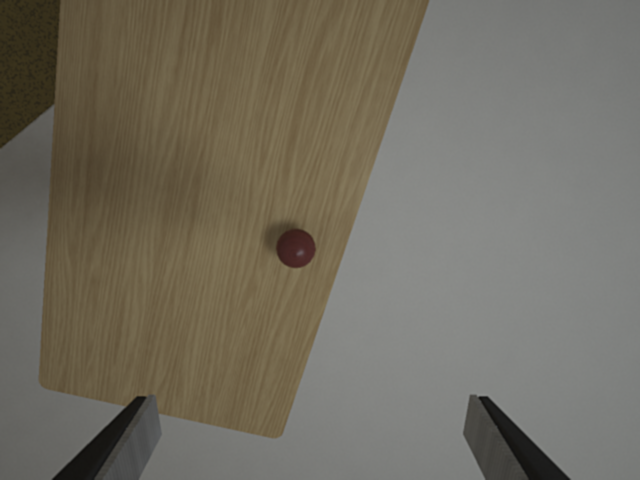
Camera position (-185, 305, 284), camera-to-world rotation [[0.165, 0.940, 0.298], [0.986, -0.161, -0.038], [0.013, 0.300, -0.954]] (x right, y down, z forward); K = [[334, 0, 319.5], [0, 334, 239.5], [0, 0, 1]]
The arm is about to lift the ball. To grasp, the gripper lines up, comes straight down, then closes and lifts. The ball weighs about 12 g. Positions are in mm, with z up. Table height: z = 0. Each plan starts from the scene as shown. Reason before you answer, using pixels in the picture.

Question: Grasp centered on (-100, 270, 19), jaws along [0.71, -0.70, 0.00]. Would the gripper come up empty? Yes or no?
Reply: Open fingertips: (258, 291) and (326, 197)
Their height above the table: 19 mm
Way in: clear.
The fingers overlap it by 15 mm from their tips.
Width at the pads: 32 mm
Once gripped, the pads press on it about 10° from head-on.
Weight: about 12 g
Center of mass: (295, 248), 5 mm horizontally from the middle of where it's gripped
The pads can hold that.
Answer: No

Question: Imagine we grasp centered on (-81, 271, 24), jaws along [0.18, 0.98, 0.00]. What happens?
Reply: Open fingertips: (236, 269) and (356, 269)
Their height above the table: 24 mm
Way in: clear.
The fingers overlap it by 7 mm from their tips.
They meet a corner or a slope.
That's too steep for friction to hold.
Answer: It slips out of the fingers as they lift.

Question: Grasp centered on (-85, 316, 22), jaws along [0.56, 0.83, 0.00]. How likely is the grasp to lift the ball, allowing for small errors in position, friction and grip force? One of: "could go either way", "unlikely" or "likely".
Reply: Open fingertips: (293, 231) and (401, 278)
Their height above the table: 22 mm
Way in: a finger hits the ball at (288, 241).
Answer: unlikely

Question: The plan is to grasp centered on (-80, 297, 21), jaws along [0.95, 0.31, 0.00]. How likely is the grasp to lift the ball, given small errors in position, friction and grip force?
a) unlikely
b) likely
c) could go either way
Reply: Open fingertips: (299, 212) and (353, 311)
Their height above the table: 21 mm
Way in: clear.
The fingers overlap it by 10 mm from their tips.
They only catch its edge, so the first finger pushes it aside.
Answer: a
